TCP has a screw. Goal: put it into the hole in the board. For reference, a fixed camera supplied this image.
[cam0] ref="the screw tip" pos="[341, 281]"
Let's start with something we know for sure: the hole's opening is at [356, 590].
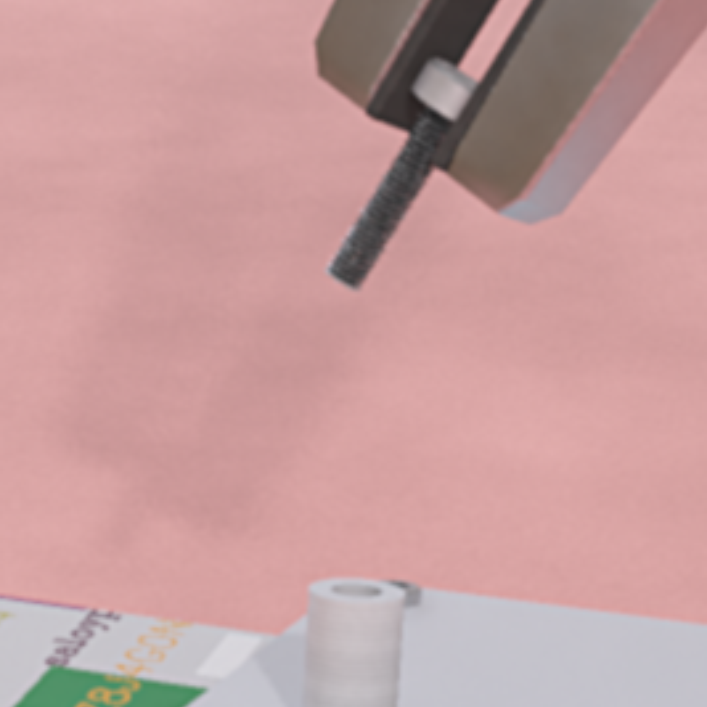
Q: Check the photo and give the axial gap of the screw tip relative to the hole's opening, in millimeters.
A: 22.1 mm
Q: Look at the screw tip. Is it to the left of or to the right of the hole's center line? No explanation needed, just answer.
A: Left
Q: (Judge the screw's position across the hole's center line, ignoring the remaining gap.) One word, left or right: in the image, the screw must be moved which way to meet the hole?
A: right
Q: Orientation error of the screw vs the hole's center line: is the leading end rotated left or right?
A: Left
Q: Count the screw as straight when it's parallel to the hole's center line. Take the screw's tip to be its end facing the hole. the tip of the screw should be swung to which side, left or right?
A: right
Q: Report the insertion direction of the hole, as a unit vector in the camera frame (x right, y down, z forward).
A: [-0.05, 0.95, 0.31]
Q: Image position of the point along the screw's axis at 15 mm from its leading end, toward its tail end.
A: [456, 95]
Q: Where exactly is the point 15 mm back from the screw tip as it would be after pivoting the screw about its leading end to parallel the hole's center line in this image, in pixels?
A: [354, 62]
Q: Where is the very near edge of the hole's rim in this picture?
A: [356, 596]
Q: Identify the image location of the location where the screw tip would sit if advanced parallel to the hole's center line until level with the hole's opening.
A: [323, 588]
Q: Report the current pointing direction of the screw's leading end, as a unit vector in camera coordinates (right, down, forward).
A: [-0.52, 0.80, 0.32]
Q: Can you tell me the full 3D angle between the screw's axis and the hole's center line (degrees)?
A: 28°
